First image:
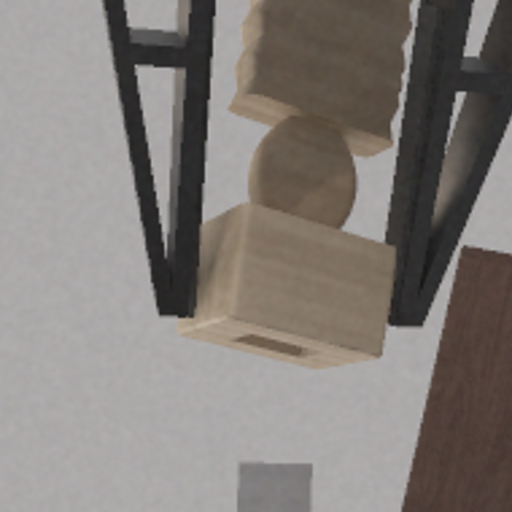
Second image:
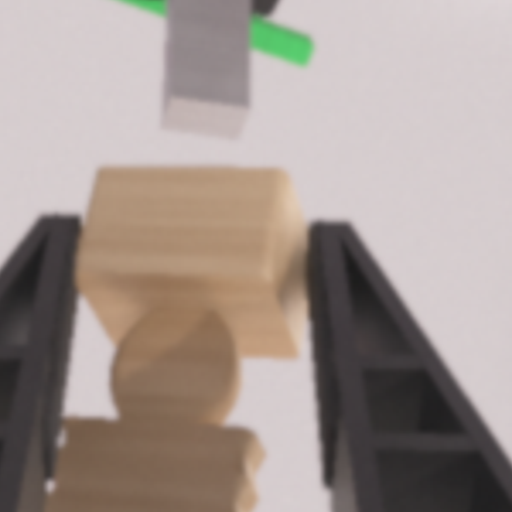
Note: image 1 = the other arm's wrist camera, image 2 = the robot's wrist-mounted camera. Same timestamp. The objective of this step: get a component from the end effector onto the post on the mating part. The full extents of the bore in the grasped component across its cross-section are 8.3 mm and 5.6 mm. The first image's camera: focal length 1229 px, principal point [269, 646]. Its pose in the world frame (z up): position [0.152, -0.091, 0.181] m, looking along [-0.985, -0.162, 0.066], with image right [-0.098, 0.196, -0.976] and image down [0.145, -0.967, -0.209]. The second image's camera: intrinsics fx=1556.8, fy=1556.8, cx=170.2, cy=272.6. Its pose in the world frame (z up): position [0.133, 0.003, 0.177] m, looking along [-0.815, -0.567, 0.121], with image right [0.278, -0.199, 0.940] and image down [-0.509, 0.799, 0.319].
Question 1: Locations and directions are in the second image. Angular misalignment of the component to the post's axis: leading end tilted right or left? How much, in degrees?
right, 9 deg

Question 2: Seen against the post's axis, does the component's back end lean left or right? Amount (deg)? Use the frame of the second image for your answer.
left, 9 deg

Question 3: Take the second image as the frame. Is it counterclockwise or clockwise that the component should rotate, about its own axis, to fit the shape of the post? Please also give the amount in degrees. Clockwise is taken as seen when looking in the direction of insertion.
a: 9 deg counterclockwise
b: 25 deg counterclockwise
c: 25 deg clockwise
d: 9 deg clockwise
c

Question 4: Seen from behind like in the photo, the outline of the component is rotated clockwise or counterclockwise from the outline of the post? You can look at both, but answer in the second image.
counterclockwise

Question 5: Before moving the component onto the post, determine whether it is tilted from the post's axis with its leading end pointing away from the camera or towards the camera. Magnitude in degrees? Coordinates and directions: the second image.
towards, 4 deg

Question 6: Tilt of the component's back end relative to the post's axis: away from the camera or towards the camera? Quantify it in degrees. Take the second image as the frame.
away, 4 deg

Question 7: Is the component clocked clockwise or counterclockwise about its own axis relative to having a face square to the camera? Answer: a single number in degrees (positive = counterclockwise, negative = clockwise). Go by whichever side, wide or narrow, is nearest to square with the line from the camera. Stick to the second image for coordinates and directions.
19

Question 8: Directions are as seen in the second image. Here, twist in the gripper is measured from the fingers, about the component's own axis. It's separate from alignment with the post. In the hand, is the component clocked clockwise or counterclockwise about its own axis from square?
counterclockwise

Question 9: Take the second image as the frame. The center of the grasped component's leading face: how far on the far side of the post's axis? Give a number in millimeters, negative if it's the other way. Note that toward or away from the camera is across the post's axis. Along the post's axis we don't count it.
-2
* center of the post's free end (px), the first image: [275, 463]
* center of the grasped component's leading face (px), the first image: [276, 346]
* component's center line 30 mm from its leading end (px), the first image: [323, 50]
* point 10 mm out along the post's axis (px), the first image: [277, 366]
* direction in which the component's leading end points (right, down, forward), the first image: [-0.16, 0.99, 0.05]
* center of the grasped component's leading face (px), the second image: [208, 210]
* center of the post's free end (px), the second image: [205, 119]
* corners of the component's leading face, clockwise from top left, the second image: [93, 163], [288, 164], [318, 254], [139, 250]
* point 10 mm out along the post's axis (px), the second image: [203, 205]
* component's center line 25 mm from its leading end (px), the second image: [157, 466]
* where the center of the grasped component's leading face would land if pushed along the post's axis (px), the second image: [211, 106]
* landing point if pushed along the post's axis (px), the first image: [274, 463]
